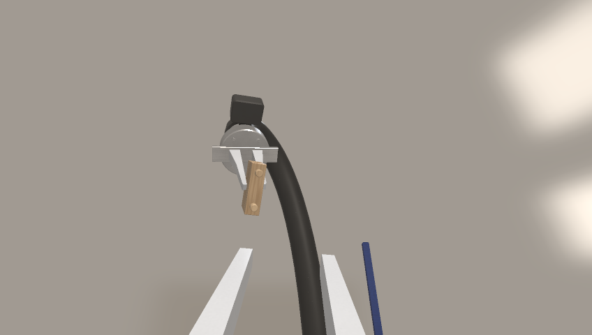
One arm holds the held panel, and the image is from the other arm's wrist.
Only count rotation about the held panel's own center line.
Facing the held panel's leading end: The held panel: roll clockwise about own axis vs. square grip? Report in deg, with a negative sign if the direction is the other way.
8

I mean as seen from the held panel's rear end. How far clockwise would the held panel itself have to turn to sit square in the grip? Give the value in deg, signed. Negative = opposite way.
8

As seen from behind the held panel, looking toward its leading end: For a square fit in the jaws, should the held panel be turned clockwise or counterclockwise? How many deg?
Clockwise, 8°

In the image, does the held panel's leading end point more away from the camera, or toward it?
Toward
